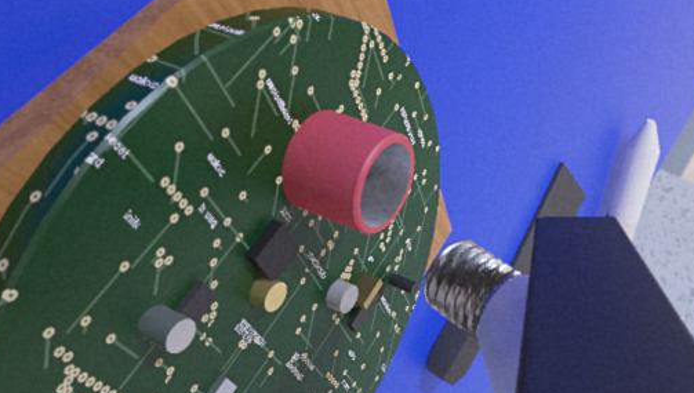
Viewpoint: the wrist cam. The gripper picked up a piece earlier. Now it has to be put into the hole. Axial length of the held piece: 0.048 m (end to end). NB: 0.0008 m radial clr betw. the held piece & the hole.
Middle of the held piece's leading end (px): (449, 272)
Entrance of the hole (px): (387, 185)
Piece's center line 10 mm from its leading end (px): (489, 299)
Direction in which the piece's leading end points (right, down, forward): [-0.73, -0.43, 0.53]
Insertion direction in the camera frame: [-0.89, -0.32, 0.31]
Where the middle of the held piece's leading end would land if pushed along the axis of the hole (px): (388, 247)
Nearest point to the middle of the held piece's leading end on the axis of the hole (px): (452, 209)
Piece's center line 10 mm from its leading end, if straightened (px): (499, 292)

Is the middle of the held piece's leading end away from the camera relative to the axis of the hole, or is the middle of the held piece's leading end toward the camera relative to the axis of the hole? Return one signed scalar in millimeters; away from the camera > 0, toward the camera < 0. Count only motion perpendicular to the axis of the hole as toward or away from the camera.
9.5

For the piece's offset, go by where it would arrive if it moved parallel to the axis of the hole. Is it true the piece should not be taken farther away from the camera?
Yes

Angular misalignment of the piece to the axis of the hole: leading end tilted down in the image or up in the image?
Up

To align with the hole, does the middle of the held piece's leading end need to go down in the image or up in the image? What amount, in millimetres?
10.3 mm up

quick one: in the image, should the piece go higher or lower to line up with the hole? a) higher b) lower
a

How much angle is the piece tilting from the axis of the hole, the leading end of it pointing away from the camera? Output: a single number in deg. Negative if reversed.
14

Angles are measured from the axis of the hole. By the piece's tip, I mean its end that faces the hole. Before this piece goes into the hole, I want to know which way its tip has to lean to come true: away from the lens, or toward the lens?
Toward the lens
